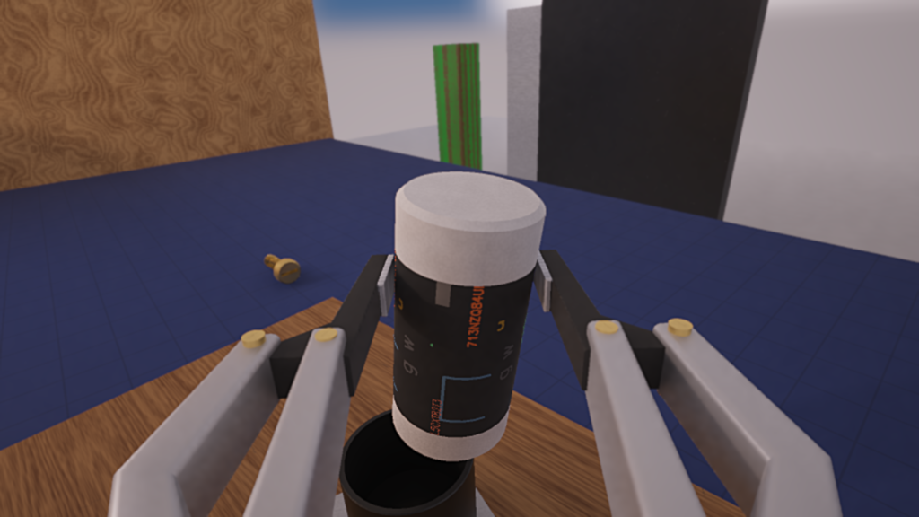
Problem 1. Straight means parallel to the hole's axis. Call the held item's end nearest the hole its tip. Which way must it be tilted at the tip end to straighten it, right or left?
right
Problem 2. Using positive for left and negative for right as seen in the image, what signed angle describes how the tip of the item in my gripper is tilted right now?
7°
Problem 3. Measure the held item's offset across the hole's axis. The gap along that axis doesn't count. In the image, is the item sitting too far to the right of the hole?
Yes
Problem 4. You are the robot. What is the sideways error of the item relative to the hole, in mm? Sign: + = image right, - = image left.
+18.0 mm
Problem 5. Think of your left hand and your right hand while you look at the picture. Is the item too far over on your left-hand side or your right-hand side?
It's too far over on the right-hand side.
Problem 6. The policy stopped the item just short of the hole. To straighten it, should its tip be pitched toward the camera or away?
Its tip should be pitched toward the camera.
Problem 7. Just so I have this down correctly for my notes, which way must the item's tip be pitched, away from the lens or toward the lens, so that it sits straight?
Toward
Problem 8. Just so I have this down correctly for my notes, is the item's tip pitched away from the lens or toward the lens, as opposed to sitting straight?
Away
